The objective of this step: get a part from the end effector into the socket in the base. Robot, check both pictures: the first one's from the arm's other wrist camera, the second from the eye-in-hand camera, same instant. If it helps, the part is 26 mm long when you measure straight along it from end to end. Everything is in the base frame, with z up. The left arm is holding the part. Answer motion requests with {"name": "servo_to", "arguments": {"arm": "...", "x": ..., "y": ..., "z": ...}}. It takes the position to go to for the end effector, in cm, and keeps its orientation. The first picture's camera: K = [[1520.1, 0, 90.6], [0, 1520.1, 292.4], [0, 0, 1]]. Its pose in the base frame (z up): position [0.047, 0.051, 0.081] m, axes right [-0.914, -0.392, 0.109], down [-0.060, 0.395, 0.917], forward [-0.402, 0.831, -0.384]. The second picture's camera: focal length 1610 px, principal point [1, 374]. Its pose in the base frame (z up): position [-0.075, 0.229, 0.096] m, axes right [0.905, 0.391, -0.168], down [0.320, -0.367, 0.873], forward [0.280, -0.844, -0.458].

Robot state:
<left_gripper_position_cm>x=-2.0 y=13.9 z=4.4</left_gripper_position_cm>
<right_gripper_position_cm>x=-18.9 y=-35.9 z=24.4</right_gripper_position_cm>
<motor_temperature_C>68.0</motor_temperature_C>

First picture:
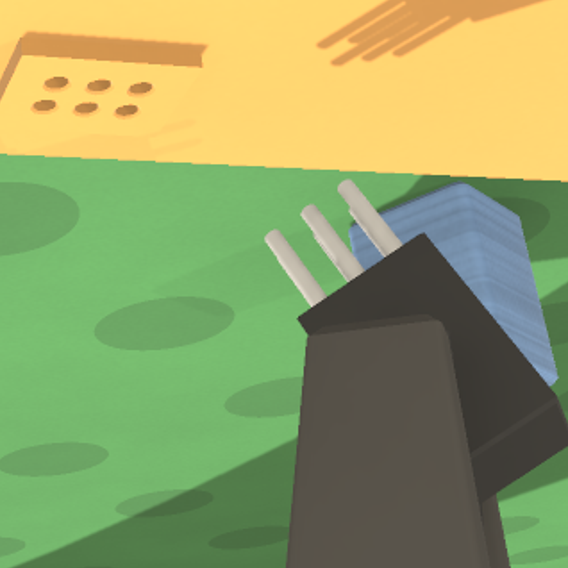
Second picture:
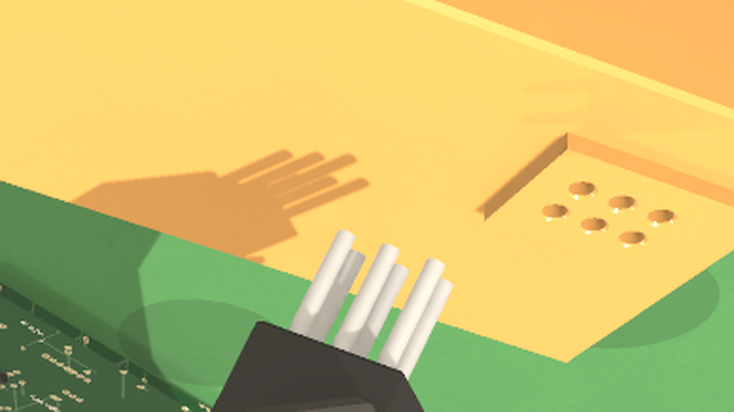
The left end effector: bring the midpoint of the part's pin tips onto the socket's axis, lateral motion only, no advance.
{"name": "servo_to", "arguments": {"arm": "left", "x": -0.2, "y": 14.1, "z": 4.4}}
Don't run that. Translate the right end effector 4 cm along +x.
{"name": "servo_to", "arguments": {"arm": "right", "x": -14.9, "y": -35.9, "z": 24.4}}
